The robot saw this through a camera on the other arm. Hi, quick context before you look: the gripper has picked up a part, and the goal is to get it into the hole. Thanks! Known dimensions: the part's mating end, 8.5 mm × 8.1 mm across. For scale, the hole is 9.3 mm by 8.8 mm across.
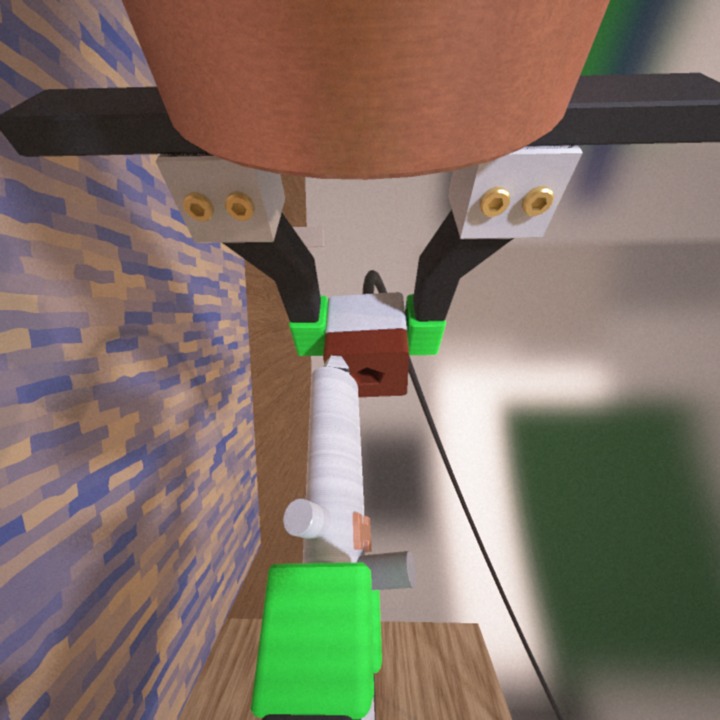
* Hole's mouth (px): (368, 377)
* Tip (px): (335, 360)
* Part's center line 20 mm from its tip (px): (335, 432)
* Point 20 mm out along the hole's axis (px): (369, 441)
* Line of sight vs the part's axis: 54 degrees
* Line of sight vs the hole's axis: 57 degrees
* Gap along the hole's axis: 3.5 mm
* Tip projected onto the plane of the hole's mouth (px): (335, 349)
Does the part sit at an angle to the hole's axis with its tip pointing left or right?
Left
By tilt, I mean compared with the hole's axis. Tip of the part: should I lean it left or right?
Right.
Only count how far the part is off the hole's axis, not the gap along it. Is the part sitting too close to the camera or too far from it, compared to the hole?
Too close
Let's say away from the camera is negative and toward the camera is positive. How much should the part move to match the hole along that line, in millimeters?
-13.3 mm
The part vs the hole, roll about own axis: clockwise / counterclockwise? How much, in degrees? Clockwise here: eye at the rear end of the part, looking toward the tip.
17 degrees counterclockwise
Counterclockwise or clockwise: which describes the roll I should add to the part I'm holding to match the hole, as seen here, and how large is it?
Clockwise, 17°.
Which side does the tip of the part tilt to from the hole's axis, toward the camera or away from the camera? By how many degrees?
0 degrees
